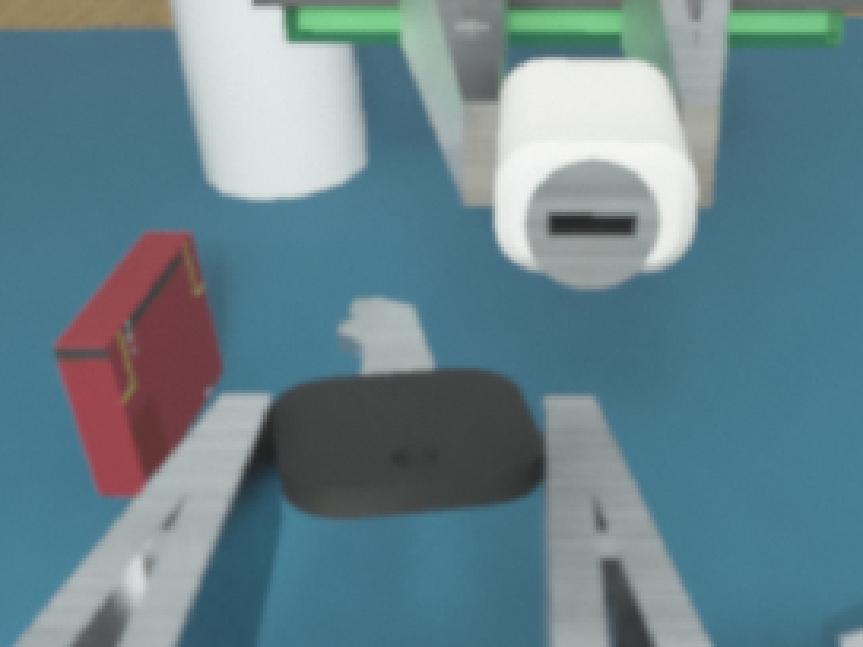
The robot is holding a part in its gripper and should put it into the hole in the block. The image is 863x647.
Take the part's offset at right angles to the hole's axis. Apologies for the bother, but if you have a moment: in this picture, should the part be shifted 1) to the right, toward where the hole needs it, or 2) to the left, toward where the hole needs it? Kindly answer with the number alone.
1
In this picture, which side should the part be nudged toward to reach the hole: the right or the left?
It should be nudged toward the right.
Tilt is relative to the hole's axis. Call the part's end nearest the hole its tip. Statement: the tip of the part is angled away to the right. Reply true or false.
false
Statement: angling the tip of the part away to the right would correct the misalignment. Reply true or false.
true
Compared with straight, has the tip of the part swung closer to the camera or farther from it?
farther
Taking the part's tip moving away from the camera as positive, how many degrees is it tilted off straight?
4°
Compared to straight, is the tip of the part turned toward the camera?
No
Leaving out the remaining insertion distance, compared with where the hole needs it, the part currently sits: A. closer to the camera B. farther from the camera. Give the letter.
B
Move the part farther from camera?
No
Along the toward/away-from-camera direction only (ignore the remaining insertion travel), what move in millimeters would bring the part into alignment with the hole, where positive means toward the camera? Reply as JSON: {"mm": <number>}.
{"mm": 9.9}
